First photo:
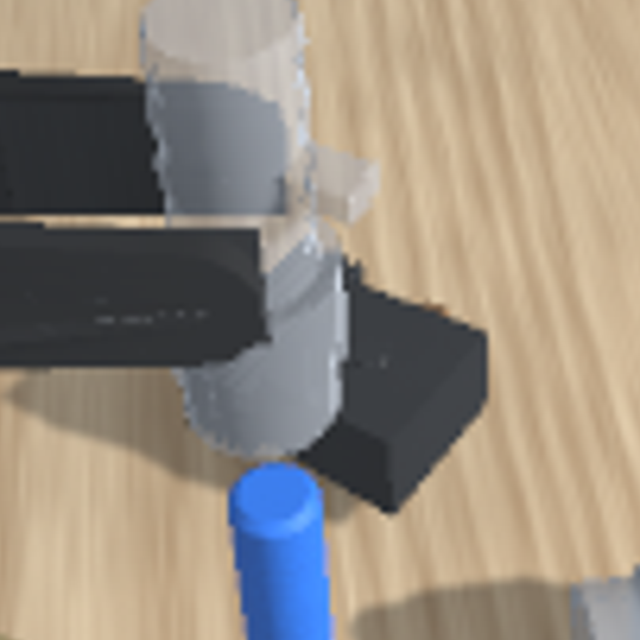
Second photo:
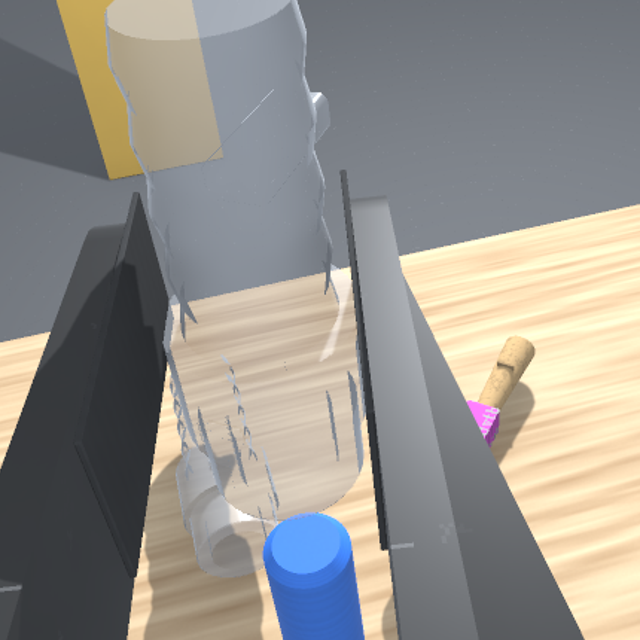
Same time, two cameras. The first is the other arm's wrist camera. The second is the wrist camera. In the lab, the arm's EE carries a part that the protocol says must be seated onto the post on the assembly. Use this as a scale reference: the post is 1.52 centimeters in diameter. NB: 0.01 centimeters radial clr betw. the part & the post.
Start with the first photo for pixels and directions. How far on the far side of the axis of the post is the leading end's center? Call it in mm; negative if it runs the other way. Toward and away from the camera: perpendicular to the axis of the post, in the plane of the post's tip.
0.1
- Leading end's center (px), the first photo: [262, 402]
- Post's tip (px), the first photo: [273, 493]
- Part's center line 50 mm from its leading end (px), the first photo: [234, 151]
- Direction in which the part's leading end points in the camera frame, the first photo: [0.09, 0.73, 0.68]
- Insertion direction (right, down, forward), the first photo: [0.09, 0.73, 0.68]
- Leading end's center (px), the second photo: [289, 459]
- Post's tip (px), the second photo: [305, 543]
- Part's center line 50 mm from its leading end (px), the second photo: [235, 183]
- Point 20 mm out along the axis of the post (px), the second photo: [290, 466]
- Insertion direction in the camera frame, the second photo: [0.08, 0.78, 0.62]
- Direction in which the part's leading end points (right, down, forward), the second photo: [0.08, 0.78, 0.62]
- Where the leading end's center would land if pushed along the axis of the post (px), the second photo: [305, 543]
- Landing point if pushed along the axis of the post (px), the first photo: [272, 492]
